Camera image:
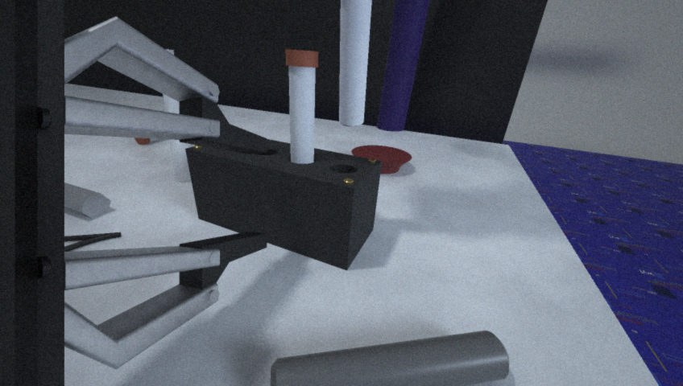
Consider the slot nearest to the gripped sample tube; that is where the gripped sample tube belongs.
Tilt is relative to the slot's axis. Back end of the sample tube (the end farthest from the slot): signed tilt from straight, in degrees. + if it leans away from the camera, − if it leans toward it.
-11°

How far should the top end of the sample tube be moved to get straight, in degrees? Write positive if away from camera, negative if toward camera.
+11°

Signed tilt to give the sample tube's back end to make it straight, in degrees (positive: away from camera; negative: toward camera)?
+11°

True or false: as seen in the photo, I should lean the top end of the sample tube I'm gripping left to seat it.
False

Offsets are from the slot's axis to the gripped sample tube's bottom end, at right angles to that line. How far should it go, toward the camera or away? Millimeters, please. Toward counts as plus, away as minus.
+11 mm

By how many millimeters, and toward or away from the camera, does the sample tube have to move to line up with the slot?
11 mm toward the camera.

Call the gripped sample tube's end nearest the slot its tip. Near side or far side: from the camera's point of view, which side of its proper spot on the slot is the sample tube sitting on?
Far side

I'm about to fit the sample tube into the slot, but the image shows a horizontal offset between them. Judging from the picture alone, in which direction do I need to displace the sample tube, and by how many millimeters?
Left, 3 mm.
